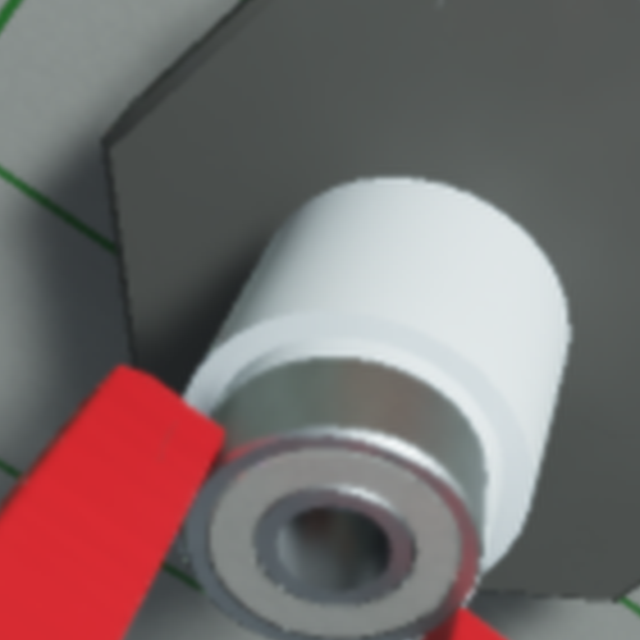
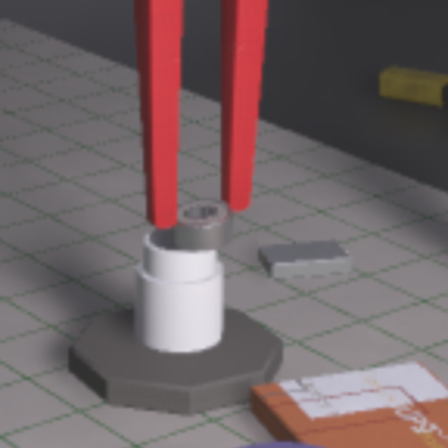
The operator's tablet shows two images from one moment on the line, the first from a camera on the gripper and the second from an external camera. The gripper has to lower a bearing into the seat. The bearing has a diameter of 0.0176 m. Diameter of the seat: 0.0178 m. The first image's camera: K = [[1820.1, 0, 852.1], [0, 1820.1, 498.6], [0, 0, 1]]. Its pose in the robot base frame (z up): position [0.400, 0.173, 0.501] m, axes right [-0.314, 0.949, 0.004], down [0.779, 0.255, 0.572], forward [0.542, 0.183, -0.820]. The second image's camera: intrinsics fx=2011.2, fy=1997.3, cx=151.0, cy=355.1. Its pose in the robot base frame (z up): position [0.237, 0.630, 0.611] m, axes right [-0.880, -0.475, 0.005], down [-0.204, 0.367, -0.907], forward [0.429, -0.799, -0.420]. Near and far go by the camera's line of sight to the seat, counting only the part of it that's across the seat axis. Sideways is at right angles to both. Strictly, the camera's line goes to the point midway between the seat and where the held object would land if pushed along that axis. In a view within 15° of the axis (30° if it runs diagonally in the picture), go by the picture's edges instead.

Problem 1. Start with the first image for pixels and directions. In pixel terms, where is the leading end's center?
(347, 471)

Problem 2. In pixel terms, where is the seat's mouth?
(328, 537)

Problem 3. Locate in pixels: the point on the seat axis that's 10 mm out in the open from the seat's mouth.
(290, 632)

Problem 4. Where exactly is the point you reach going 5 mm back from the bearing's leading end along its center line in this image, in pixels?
(339, 520)

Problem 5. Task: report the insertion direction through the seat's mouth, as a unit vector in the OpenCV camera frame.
[0.00, -0.57, 0.82]

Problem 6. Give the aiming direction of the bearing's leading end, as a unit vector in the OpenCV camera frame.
[-0.12, -0.62, 0.78]

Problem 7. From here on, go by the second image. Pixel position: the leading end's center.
(202, 237)

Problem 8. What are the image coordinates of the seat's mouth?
(179, 239)

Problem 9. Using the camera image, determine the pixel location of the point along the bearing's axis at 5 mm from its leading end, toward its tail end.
(201, 221)

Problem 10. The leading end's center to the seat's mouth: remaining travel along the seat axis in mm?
2.3 mm

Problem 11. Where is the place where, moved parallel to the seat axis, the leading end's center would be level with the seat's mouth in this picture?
(202, 244)

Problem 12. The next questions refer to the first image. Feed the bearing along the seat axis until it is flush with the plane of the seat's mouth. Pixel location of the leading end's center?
(355, 451)

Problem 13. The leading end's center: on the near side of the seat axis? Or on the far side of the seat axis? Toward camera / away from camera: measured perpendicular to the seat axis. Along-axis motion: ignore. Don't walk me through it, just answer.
Near side

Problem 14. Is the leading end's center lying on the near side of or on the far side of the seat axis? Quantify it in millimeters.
7.4 mm to the near side

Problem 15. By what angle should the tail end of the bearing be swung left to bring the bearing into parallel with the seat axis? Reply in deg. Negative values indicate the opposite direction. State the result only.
7.5

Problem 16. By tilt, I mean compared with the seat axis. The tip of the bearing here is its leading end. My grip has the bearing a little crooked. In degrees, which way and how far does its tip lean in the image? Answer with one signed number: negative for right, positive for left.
7.5°
